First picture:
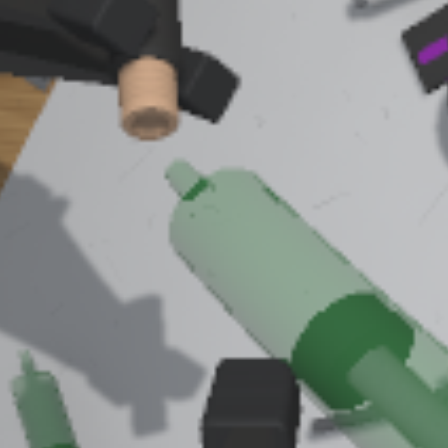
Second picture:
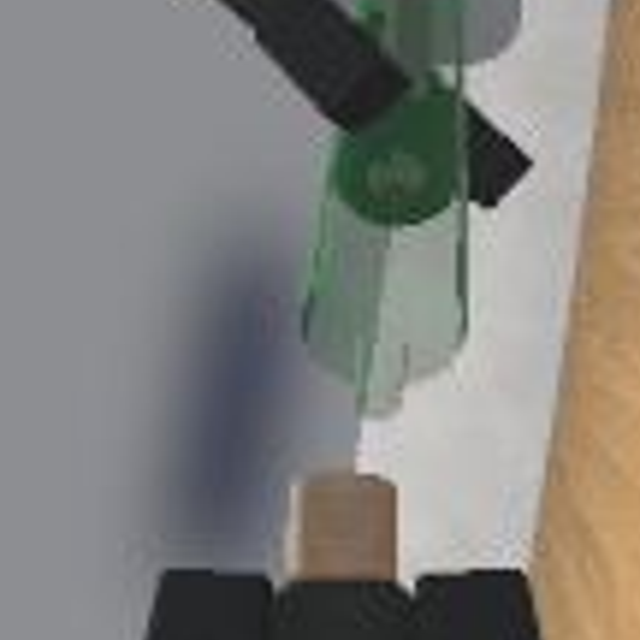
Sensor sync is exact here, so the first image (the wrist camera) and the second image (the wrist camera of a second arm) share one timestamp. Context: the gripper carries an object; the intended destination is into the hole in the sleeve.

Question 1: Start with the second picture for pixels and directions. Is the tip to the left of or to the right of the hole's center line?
Right
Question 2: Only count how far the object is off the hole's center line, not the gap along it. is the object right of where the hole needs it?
yes
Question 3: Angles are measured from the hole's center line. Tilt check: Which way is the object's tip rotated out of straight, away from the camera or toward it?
The tip is rotated 30° toward the camera.
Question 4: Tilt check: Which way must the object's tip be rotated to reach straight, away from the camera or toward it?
The tip must be rotated 30° away from the camera.
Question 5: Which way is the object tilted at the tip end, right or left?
Left
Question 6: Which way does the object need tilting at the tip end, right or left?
Right
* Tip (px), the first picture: (176, 171)
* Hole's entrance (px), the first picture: (150, 124)
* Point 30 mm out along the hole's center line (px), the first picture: (164, 300)
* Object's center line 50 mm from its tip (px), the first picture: (396, 392)
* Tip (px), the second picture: (376, 404)
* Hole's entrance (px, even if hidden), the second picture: (343, 484)
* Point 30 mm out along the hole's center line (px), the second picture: (343, 181)
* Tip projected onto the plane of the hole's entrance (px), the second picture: (377, 489)
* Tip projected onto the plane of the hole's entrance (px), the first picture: (172, 127)
